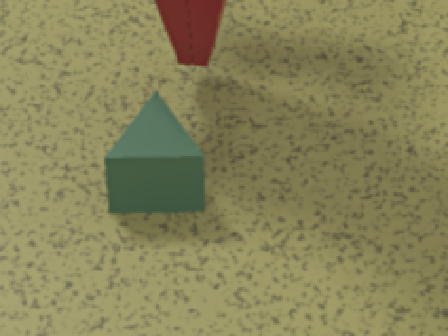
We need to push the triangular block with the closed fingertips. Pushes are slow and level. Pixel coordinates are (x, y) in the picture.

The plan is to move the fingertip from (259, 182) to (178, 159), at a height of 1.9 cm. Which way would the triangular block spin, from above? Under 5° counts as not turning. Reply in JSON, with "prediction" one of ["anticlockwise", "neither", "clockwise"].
{"prediction": "clockwise"}
